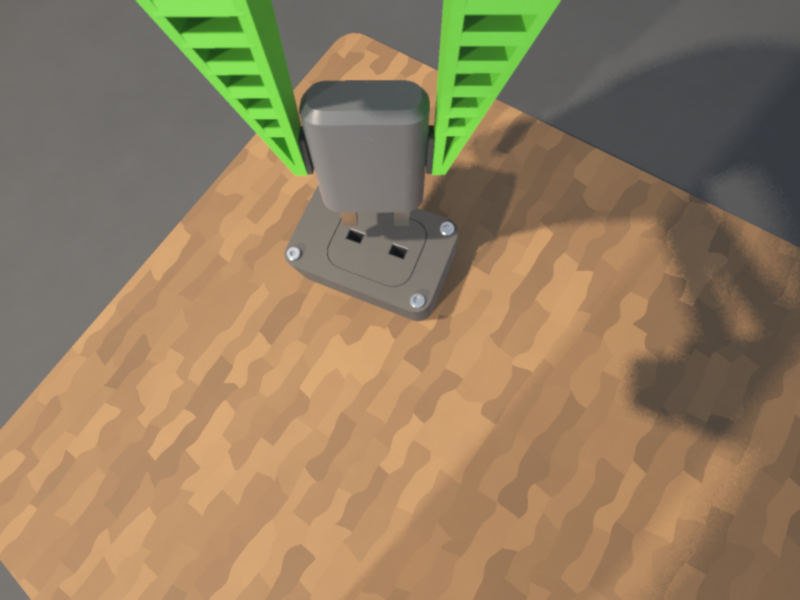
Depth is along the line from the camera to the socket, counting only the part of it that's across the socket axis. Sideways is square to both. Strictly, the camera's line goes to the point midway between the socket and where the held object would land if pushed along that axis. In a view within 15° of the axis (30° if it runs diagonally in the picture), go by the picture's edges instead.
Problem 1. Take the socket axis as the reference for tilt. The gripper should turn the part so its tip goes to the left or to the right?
So the tip goes to the right.

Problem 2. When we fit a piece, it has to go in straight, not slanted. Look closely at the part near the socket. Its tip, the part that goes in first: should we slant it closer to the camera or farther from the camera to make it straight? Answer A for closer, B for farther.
B

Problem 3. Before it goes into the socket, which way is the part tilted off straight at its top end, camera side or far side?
Far side

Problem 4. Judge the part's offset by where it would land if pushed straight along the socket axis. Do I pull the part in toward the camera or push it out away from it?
Pull it in toward the camera, 3.2 mm.

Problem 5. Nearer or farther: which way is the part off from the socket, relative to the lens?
Farther

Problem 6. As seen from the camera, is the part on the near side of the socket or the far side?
far

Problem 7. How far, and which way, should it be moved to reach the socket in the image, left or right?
3.4 mm left

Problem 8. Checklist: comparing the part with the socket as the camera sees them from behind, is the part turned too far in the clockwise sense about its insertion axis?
No

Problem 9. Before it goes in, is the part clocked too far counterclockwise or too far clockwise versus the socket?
counterclockwise
